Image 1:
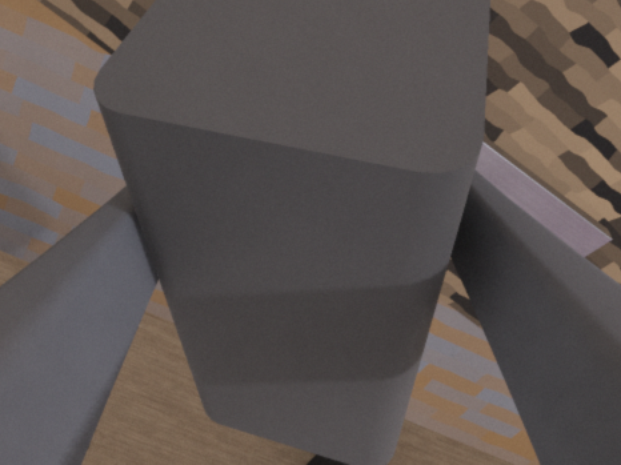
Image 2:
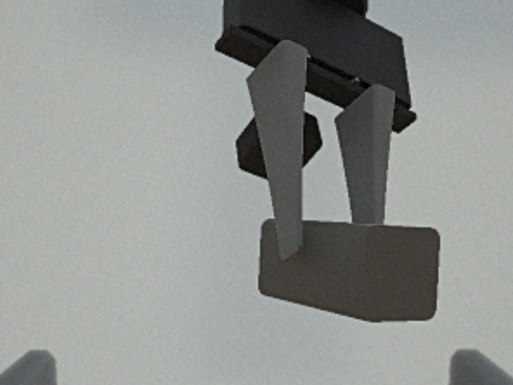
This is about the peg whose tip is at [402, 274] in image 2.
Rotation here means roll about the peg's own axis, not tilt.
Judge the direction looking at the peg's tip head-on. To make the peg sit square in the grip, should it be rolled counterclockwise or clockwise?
Clockwise
